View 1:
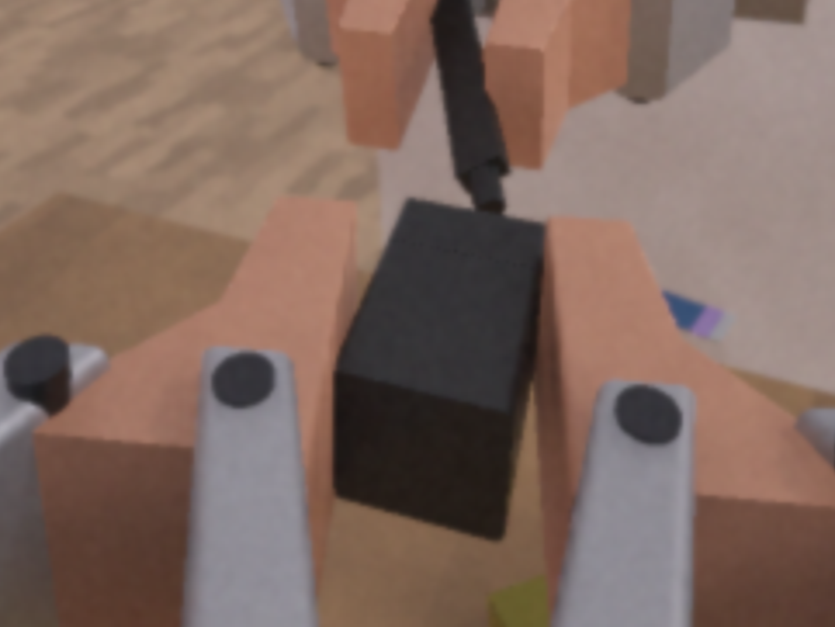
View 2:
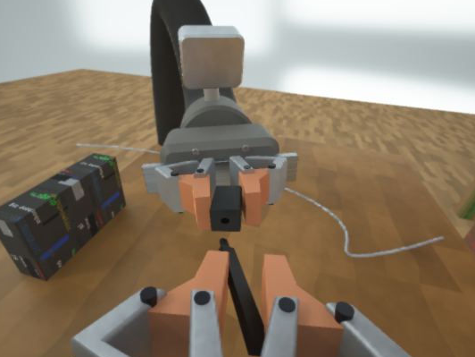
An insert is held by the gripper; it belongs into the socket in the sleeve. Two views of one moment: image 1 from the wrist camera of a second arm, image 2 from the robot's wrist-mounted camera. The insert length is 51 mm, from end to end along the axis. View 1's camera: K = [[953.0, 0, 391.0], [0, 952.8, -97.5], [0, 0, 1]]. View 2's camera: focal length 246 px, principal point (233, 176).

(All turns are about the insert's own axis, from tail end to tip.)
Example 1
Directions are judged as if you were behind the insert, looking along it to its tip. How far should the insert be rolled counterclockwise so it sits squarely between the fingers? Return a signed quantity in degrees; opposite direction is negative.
27

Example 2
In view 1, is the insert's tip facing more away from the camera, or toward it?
Toward

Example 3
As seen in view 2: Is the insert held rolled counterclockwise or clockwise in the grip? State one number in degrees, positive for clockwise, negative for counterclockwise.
27
